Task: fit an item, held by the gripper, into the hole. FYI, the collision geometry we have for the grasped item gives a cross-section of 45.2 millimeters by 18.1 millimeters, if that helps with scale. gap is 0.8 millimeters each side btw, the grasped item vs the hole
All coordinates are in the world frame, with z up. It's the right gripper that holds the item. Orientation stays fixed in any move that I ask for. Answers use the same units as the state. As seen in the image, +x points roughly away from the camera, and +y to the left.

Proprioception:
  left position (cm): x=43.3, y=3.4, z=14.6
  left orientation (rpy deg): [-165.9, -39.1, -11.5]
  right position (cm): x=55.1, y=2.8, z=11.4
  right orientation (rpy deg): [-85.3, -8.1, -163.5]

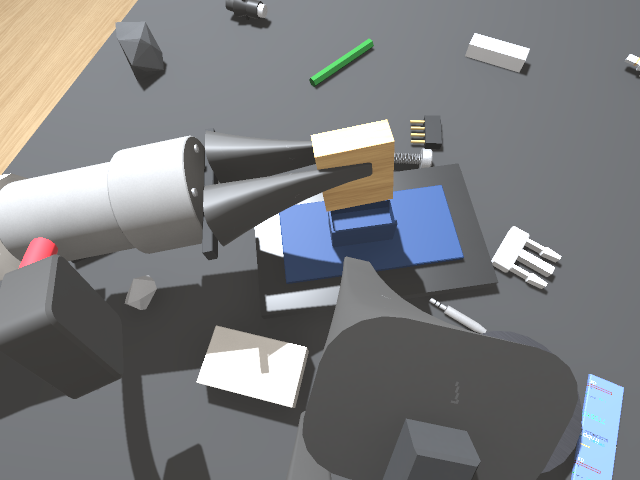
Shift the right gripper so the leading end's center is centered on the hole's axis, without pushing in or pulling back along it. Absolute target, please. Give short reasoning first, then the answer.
Now at x=55.1, y=2.8, z=11.4
Move by x=0.2, y=-0.5, z=0.0
x: 55.1 + 0.2 = 55.3
y: 2.8 - 0.5 = 2.3
z: 11.4 + 0.0 = 11.4
Final answer: x=55.3, y=2.3, z=11.4

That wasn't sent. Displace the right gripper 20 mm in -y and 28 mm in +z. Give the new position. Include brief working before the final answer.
Now at x=55.1, y=2.8, z=11.4
Move by x=0.0, y=-2.0, z=2.8
x: 55.1 + 0.0 = 55.1
y: 2.8 - 2.0 = 0.8
z: 11.4 + 2.8 = 14.2
Final answer: x=55.1, y=0.8, z=14.2
